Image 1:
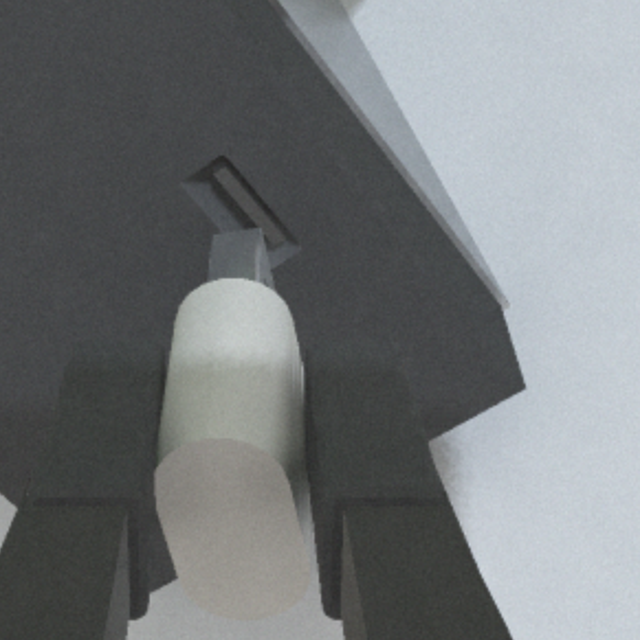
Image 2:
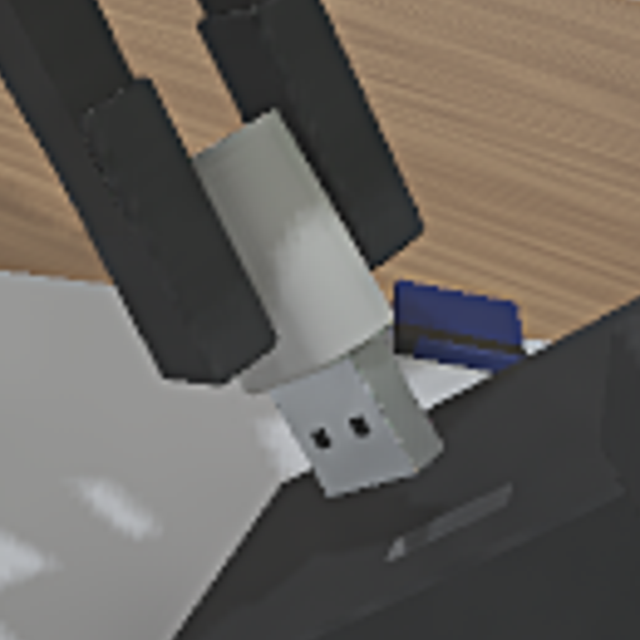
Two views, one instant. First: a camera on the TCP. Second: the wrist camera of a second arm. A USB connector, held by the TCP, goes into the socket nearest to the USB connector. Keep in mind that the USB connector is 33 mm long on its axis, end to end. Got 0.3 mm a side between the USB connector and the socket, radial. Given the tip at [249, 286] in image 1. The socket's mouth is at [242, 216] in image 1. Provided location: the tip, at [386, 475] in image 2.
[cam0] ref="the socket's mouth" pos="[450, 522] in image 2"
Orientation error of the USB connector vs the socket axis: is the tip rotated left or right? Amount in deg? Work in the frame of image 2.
2.8° left

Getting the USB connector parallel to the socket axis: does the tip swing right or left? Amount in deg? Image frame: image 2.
2.8° right

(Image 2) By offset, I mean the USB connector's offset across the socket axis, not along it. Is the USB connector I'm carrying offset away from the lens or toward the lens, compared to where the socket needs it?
It's offset away from the lens.

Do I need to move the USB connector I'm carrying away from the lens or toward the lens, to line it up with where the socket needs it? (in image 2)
I need to move it toward the lens.

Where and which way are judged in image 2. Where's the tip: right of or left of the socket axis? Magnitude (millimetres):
2.5 mm left

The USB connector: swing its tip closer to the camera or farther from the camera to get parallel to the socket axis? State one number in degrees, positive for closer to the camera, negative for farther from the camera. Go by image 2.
-0.9

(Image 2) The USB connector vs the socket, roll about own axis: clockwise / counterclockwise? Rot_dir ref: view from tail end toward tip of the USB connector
Clockwise

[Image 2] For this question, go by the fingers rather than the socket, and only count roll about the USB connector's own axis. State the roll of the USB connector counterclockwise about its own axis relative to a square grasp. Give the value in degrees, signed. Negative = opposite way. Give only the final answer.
+11.7
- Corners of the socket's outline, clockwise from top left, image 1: [178, 183], [223, 153], [304, 248], [260, 276]
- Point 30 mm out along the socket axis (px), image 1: [246, 417]
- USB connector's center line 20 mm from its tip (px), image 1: [240, 421]
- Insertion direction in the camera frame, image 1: [0.00, -0.56, 0.83]
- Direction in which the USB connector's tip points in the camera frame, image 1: [0.05, -0.55, 0.83]
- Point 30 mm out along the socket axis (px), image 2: [265, 233]
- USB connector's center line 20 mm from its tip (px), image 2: [274, 280]
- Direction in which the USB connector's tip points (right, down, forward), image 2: [0.51, 0.86, 0.05]
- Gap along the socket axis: 5.9 mm
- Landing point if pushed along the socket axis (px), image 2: [421, 529]
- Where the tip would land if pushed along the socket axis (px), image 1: [248, 252]

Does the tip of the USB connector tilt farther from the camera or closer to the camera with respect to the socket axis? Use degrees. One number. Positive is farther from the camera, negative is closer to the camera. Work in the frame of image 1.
+0.7

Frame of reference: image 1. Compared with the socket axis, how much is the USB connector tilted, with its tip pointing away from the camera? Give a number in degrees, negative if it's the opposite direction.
+0.7
